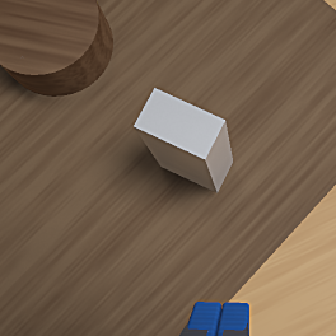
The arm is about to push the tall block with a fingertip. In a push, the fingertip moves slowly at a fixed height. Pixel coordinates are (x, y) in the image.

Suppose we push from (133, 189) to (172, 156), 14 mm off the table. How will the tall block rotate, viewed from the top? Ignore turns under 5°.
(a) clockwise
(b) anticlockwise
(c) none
a
